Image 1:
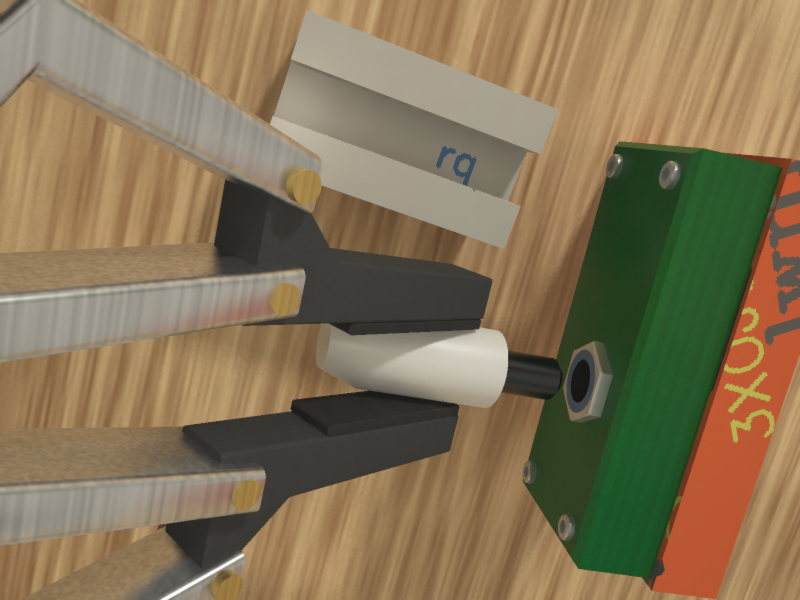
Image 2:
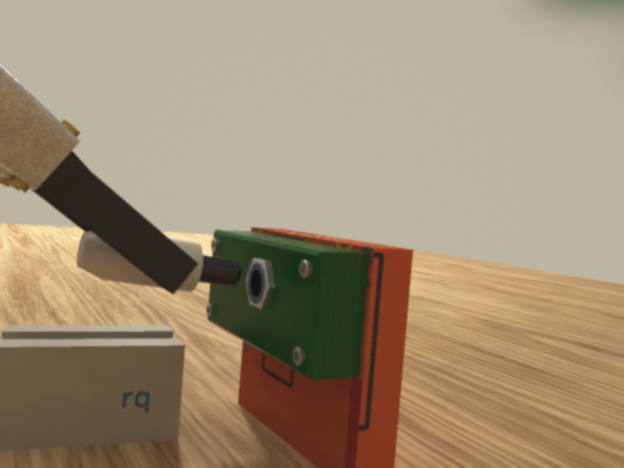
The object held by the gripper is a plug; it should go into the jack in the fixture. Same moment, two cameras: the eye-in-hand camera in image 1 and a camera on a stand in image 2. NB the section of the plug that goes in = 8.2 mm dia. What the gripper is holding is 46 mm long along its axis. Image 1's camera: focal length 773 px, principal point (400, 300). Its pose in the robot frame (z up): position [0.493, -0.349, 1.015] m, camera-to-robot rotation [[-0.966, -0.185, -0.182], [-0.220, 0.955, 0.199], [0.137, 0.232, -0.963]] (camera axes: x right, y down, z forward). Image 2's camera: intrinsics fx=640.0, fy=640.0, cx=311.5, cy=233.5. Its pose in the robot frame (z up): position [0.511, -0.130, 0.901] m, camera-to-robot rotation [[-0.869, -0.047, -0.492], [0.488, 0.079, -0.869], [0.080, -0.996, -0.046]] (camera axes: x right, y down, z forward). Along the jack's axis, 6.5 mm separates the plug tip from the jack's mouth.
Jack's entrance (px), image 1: (580, 381)
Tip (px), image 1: (554, 379)
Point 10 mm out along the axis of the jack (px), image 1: (533, 372)
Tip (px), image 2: (237, 274)
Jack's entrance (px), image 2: (256, 283)
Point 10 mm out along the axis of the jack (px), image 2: (226, 283)
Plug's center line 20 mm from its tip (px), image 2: (174, 264)
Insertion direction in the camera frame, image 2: [0.87, 0.05, 0.49]
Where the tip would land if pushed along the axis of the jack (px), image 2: (256, 274)
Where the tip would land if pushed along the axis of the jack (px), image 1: (585, 385)

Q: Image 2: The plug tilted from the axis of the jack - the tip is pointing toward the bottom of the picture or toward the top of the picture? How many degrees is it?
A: 7 degrees down

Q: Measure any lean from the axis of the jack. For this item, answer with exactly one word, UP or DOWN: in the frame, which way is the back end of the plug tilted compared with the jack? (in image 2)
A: UP

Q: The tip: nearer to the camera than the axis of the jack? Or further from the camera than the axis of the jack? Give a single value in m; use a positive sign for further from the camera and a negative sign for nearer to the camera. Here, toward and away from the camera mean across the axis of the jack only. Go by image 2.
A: -0.0003

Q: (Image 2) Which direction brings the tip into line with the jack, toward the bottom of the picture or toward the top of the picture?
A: Down

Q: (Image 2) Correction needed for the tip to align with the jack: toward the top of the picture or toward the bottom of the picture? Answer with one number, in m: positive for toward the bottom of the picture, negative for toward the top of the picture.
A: 0.0027

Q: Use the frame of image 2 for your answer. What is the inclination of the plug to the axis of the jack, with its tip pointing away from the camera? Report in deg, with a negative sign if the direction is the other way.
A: -1
